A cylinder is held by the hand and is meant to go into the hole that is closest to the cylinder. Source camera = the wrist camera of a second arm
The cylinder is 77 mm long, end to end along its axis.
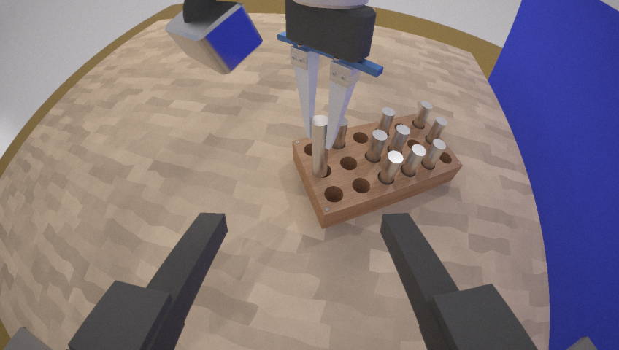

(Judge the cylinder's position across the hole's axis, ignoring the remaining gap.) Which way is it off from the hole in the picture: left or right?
Left
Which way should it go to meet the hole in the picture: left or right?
Right
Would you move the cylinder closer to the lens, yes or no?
No
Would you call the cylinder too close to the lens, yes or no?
Yes
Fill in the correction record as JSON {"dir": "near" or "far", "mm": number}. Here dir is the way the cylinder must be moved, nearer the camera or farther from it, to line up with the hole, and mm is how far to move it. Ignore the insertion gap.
{"dir": "far", "mm": 4}
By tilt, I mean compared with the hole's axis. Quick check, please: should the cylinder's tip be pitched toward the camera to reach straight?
No
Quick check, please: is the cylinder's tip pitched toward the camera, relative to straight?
Yes
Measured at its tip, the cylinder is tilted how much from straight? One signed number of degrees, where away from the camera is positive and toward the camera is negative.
-4°
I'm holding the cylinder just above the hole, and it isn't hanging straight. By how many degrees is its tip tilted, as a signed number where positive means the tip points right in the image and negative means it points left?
3°
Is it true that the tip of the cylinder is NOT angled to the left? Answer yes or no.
yes
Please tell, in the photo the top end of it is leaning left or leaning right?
left
